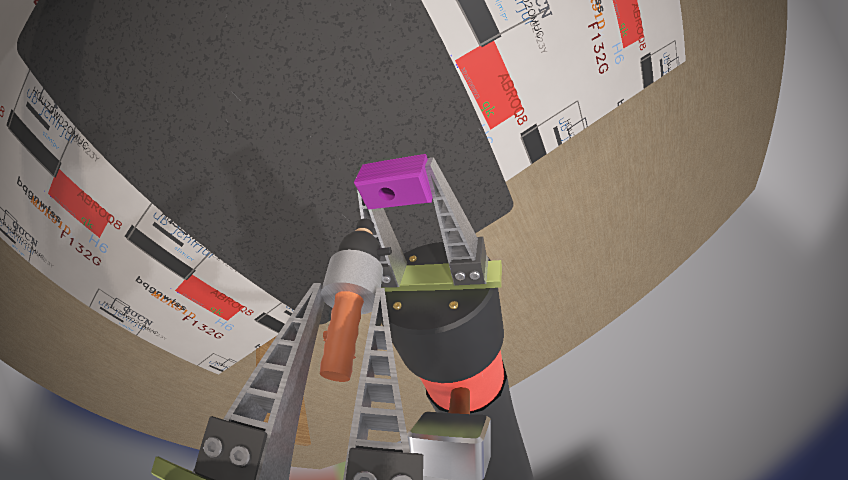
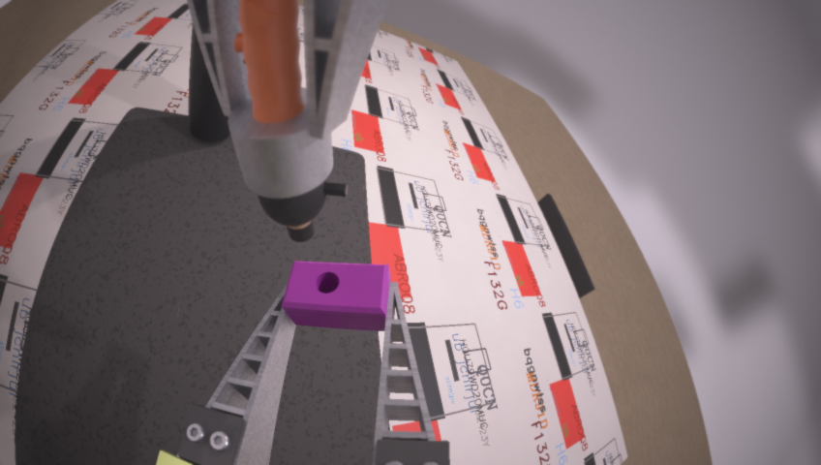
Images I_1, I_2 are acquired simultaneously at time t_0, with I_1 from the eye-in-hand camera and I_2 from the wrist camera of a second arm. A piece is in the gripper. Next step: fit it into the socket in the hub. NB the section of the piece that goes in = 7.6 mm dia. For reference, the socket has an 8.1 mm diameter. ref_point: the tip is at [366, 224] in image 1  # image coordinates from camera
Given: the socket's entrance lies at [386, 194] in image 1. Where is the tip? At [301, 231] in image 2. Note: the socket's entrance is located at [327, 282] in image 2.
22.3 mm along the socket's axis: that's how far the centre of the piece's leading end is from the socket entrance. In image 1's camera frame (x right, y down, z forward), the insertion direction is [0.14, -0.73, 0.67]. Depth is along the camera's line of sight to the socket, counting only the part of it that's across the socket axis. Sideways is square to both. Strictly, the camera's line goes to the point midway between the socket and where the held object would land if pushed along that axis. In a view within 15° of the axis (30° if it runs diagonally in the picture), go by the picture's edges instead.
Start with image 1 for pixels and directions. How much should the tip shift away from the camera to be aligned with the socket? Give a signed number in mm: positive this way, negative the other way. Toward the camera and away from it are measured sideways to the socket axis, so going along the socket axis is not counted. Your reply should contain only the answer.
0.3
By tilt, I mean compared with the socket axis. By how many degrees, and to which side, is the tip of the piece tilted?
5.3° to the left
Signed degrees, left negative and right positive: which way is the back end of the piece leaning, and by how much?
+5.3°
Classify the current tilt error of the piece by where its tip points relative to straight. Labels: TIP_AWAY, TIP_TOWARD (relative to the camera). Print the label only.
TIP_AWAY
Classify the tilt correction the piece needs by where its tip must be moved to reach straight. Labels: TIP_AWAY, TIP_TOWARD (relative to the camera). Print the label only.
TIP_TOWARD
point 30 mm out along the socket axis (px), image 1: [369, 241]
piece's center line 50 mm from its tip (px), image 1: [343, 331]
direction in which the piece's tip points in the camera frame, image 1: [0.03, -0.71, 0.70]
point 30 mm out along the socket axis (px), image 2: [302, 220]
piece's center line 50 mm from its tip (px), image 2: [271, 49]
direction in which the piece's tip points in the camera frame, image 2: [-0.12, 0.65, 0.75]
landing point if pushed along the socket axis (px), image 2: [320, 275]
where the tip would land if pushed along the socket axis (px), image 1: [379, 190]
